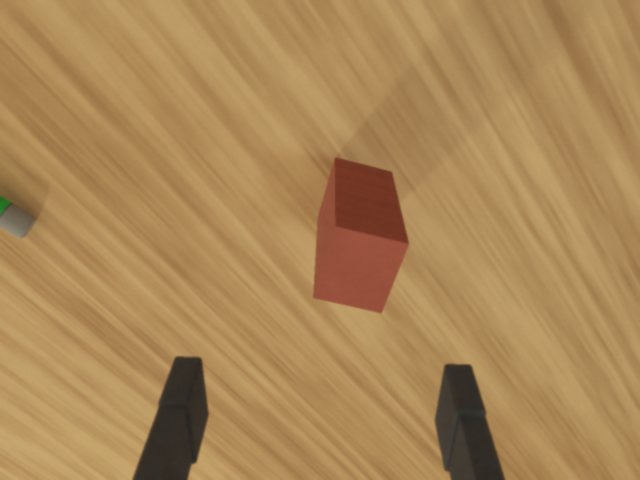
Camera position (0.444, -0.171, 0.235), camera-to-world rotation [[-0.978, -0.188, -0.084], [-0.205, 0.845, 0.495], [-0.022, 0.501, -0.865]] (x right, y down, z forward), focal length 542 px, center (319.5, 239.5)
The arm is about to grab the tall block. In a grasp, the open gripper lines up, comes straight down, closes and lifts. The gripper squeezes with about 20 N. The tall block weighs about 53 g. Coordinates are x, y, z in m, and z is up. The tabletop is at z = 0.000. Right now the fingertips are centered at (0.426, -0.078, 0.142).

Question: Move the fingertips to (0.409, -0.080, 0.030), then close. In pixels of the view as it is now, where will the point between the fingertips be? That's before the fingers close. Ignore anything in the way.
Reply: (367, 193)

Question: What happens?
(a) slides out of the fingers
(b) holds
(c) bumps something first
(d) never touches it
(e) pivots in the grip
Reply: b

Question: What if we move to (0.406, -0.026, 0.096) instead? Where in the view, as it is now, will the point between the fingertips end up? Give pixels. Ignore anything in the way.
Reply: (349, 408)

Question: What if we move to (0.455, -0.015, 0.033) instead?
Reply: (235, 300)

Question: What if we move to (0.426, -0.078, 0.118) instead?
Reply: (323, 327)

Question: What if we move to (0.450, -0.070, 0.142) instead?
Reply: (215, 394)

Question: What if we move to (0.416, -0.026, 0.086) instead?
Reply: (322, 383)

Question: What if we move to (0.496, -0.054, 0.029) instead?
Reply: (155, 206)

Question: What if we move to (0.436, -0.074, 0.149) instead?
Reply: (274, 420)

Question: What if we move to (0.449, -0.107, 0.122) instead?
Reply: (252, 226)
